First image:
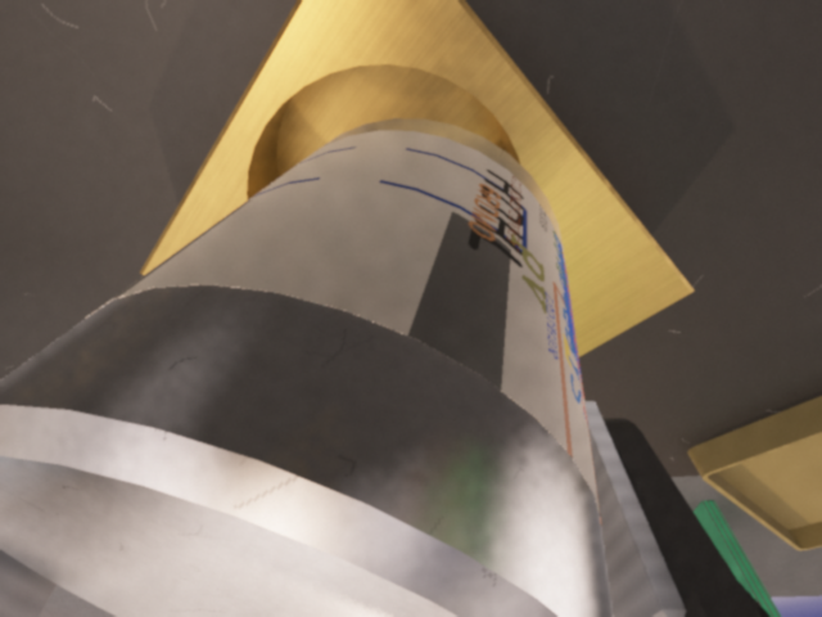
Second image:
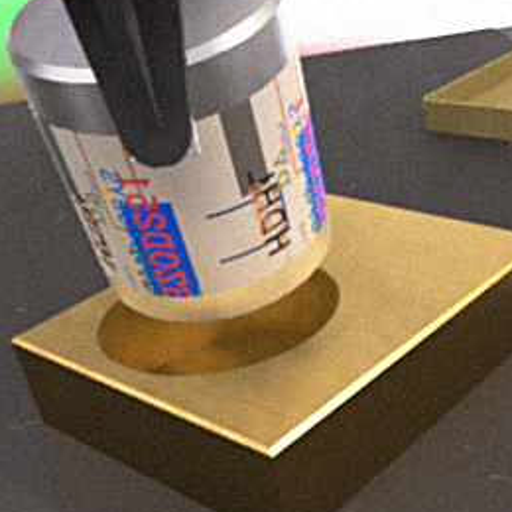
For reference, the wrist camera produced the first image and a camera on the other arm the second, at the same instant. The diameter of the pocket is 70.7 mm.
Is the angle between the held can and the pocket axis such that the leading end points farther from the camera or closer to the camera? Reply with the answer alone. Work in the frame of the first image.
farther

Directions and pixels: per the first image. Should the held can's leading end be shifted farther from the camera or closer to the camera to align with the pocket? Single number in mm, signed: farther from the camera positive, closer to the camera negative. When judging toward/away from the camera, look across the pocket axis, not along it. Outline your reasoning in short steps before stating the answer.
The first image: leading end at [415, 265], pocket at [386, 222]
The second image: leading end at [221, 249], pocket at [219, 309]
Let g be the gap along the axis, d the offset away from the first image's camera, and s the offset to the right in the first image
s ≈ 7.3 mm
In the first image it looks 9.2 mm out along the axis: 0.47 g + 0.88 d - 0.07 s = 9.2
In the second image it looks 16.5 mm out along the axis: 0.89 g - 0.09 d + 0.44 s = 16.5
Solving: g = 15.2 mm, d = 2.9 mm
Final answer: -2.9

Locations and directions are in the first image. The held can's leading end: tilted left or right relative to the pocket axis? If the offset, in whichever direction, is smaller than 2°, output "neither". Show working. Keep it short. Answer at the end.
Leading end at [415, 265]
50 mm back along its center line: [336, 450]
If it were straight, that would be at [420, 467]
The difference has a component of 84.2 px left
At about 7.2 px/mm, that's 84.2 / 7.2 = 11.7 mm
Its back end leans asin(11.7 / 50) = 14° that way, so its leading end points right
Final answer: right
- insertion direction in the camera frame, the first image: [0.01, -0.64, 0.76]
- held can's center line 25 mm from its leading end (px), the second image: [197, 174]
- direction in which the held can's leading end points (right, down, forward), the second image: [0.12, 0.65, 0.75]
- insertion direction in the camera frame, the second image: [0.11, 0.81, 0.57]
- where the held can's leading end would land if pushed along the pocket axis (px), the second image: [231, 296]
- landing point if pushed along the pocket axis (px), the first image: [414, 232]
